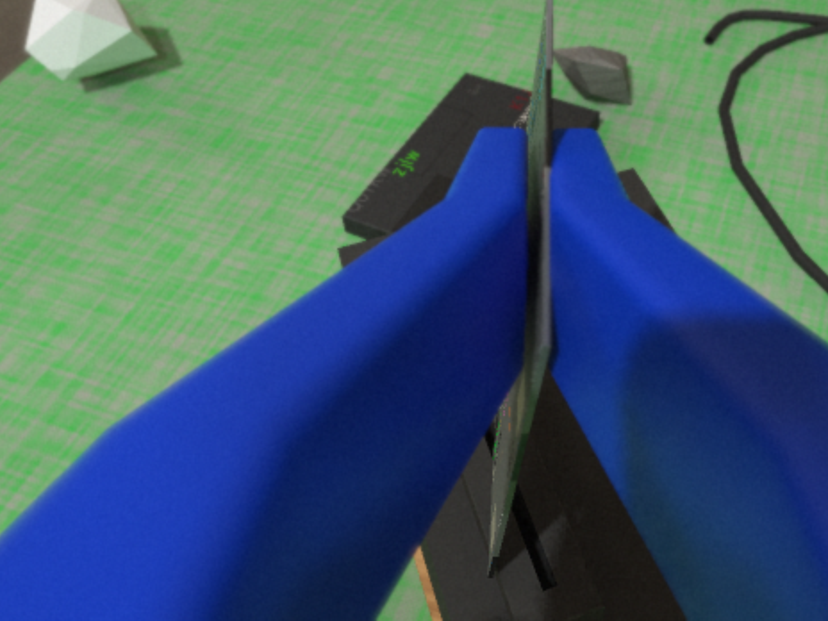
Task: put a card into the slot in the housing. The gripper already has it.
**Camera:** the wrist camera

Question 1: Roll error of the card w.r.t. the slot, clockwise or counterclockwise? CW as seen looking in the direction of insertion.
clockwise

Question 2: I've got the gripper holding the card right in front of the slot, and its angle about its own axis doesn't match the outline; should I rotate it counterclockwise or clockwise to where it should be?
Rotate it 21° counterclockwise.

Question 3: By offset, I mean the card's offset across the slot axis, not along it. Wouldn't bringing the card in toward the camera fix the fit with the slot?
Yes

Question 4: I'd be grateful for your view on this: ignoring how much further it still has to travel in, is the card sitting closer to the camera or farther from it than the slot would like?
farther

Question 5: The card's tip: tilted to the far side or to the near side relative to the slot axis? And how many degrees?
9 degrees to the far side

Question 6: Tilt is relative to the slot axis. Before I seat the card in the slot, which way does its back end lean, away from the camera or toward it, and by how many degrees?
Toward the camera, by 9 degrees.

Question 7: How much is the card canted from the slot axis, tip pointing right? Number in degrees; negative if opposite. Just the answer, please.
-6

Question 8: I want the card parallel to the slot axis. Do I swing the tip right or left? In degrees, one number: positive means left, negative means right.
-6

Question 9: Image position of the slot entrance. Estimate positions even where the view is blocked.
[498, 453]

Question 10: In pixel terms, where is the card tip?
[496, 430]

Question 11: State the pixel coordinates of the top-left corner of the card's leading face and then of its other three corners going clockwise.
[499, 313], [504, 313], [493, 570], [488, 569]

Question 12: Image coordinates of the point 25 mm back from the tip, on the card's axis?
[507, 372]

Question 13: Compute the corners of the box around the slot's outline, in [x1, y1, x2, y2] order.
[449, 341, 558, 591]

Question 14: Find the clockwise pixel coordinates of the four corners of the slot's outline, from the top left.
[449, 344], [461, 341], [558, 585], [542, 591]

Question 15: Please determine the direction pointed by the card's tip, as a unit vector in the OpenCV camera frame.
[-0.11, 0.60, 0.79]

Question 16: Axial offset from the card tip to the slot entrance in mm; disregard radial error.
4.1 mm

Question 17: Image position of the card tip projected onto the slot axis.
[497, 442]

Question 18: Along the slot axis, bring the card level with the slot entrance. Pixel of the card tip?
[497, 442]

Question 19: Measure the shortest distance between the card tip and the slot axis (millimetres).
2.4
